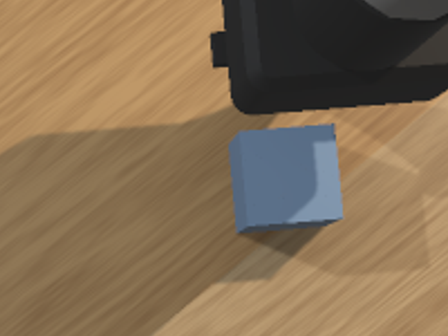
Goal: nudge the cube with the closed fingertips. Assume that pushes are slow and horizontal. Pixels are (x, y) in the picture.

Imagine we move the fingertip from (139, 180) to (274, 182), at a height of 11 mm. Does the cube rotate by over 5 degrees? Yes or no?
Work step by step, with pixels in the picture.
In the picture, it goes mostly right.
The center of mass is at (283, 180).
The push's line passes through the center of mass.
Pushing right, through the center of mass, slides it with almost no turn.
Answer: No
